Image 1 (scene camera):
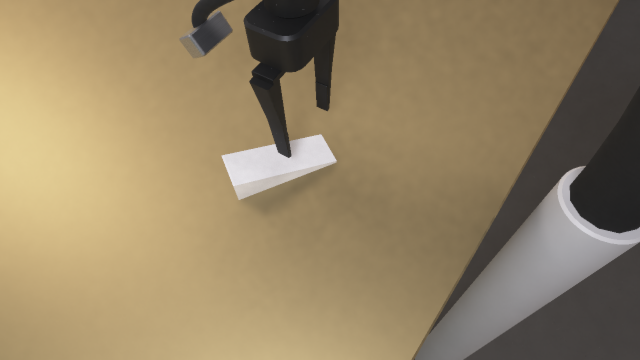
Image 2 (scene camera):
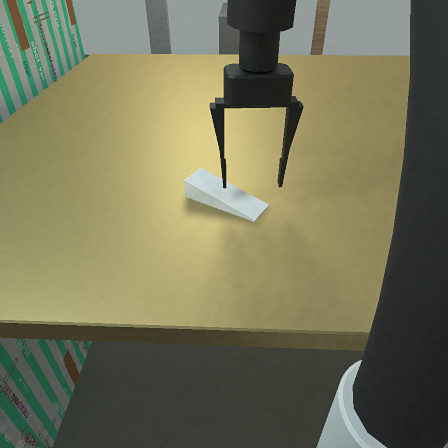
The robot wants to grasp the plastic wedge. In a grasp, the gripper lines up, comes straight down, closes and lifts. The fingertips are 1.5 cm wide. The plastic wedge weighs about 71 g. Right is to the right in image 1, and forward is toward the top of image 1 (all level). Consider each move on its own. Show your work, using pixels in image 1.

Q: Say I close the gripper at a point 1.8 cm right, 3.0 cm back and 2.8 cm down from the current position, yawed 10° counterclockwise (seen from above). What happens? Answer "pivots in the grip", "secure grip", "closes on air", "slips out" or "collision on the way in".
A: Open fingertips: (309, 192) and (333, 142)
Their height above the table: 0.5 cm
Way in: clear.
The fingers overlap it by 0.4 cm from their tips.
They meet a corner or a slope.
That's too steep for friction to hold.
Answer: slips out

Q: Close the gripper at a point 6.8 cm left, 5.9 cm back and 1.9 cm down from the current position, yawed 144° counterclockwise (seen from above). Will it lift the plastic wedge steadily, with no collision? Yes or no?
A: Open fingertips: (207, 197) and (273, 175)
Their height above the table: 1.4 cm
Way in: a finger hits the plastic wedge at (274, 176).
Answer: No
